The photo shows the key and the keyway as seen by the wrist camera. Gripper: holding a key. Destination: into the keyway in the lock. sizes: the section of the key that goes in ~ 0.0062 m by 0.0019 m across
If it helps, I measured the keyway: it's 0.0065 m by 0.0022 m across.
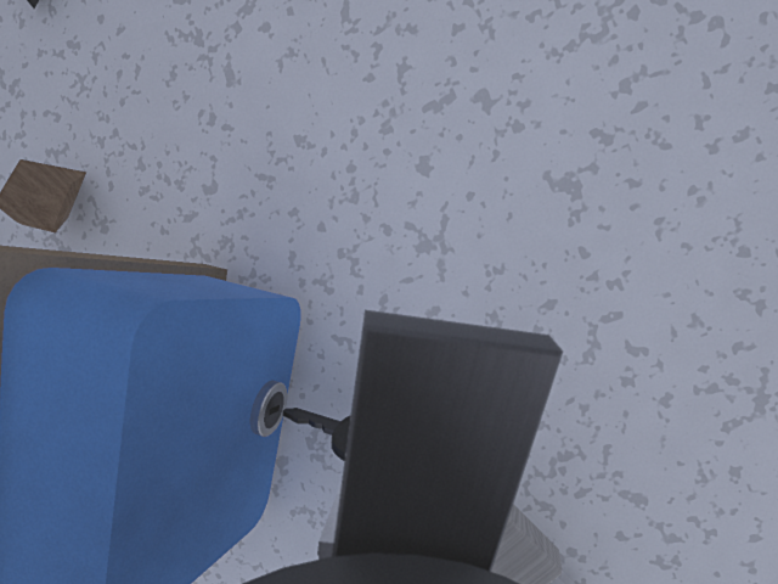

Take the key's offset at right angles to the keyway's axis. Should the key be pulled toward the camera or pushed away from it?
pulled

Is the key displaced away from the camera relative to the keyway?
Yes
